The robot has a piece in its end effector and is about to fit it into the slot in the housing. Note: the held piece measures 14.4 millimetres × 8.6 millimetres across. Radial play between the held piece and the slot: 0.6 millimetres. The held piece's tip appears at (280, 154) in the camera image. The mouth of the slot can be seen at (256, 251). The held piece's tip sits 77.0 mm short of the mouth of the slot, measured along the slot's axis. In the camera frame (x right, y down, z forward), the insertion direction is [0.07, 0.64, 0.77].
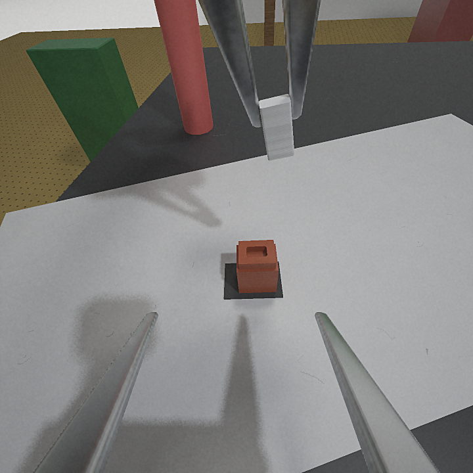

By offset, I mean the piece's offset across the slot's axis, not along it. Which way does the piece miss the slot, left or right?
right
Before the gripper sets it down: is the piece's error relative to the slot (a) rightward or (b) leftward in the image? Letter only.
a
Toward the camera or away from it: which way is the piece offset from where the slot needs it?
Away
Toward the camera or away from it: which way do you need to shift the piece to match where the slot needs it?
Toward
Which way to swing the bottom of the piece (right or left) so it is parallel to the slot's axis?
Left
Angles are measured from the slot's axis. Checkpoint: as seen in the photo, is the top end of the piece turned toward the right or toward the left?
left
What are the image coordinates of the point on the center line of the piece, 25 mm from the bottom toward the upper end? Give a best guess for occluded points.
(275, 109)
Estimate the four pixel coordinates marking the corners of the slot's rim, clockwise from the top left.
(246, 246), (266, 246), (267, 256), (246, 257)
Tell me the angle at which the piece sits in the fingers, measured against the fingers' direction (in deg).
0.0°
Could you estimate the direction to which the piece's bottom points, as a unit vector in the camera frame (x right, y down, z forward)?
[0.23, 0.62, 0.75]
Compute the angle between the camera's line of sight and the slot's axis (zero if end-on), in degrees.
36.1°
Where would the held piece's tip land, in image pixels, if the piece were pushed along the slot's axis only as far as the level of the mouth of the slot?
(274, 240)
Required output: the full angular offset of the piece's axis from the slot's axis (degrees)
9.5°
